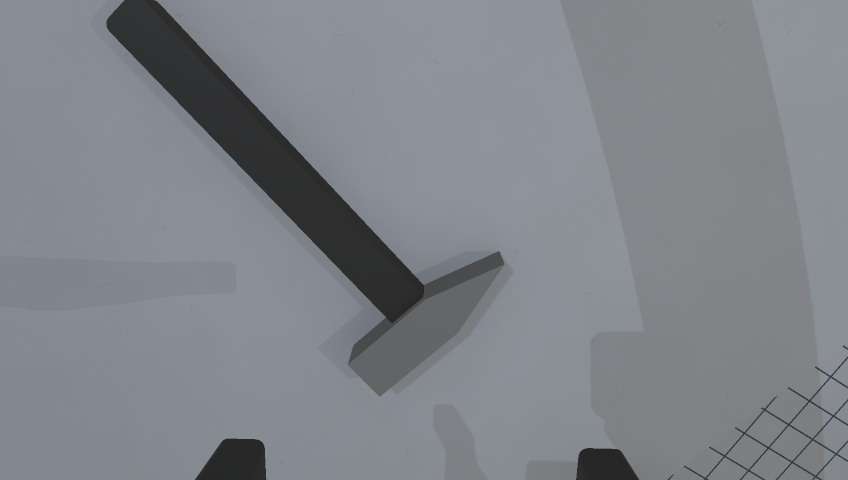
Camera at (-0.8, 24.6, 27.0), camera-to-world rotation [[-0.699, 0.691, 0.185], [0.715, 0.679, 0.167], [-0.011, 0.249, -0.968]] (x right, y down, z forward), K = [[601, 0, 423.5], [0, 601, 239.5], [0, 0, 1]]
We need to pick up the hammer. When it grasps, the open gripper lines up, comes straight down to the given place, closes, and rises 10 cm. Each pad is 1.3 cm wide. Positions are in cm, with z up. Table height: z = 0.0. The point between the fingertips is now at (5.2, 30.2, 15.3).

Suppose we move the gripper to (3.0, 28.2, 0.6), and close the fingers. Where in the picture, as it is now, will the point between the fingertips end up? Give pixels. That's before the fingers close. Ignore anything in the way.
(427, 206)

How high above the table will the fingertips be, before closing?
0.6 cm

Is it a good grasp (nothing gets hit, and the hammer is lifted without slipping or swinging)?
No

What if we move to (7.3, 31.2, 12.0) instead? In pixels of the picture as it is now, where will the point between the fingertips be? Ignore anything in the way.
(395, 463)
